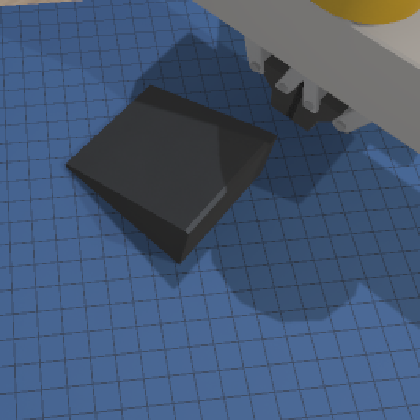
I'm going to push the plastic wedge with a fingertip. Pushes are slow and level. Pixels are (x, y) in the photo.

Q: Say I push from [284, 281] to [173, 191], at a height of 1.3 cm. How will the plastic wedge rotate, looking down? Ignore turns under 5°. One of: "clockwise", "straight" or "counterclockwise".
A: clockwise
